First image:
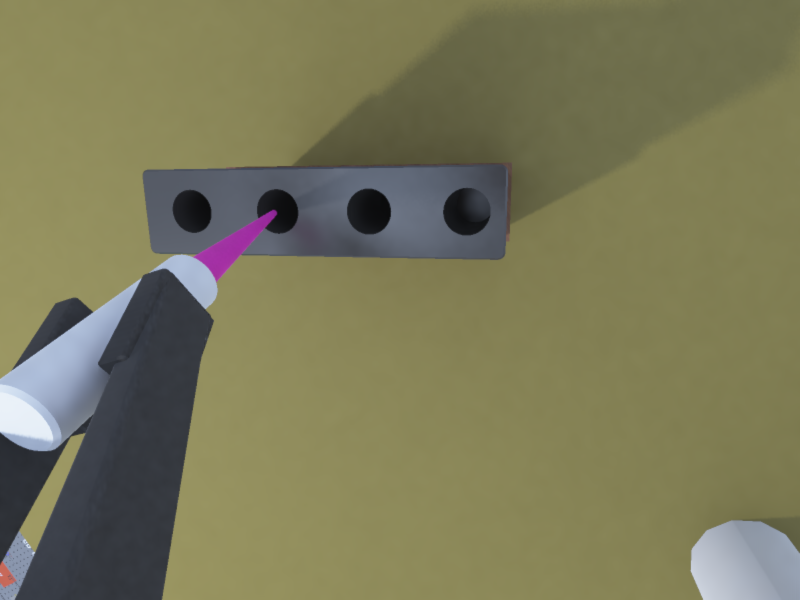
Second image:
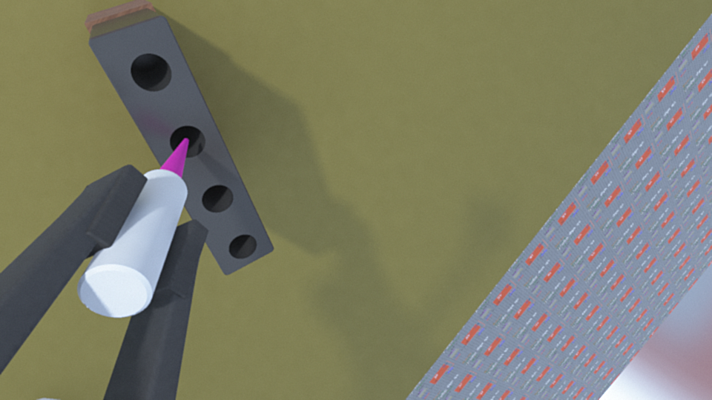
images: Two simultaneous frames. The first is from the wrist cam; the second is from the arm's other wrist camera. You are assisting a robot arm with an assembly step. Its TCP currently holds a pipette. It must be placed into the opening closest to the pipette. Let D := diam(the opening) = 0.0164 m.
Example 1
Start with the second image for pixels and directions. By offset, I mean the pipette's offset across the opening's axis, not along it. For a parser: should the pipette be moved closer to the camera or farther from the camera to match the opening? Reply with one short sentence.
It should be moved farther from the camera.
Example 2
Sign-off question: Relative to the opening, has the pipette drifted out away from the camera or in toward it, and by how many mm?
In toward the camera, 1 mm
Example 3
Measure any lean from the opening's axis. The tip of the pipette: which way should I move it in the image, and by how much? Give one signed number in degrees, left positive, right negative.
17°
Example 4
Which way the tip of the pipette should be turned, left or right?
It should be turned to the left.
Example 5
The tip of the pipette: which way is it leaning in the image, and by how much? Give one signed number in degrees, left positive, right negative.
-17°
